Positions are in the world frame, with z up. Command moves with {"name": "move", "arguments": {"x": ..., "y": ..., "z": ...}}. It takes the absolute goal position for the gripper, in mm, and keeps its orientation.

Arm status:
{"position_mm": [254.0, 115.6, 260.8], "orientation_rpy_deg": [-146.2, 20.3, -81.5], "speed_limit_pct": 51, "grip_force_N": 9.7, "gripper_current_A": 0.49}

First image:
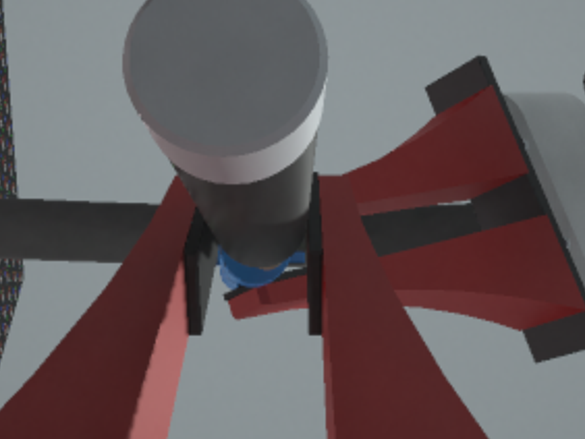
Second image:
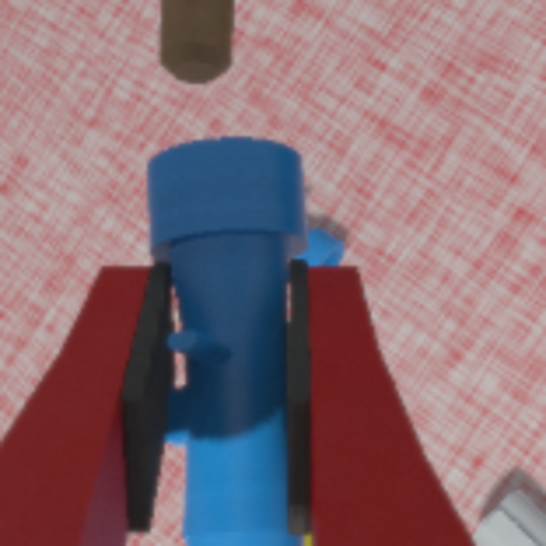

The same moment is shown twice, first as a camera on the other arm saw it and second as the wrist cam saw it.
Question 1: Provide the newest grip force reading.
9.7 N
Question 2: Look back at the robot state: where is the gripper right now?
[254.0, 115.6, 260.8]
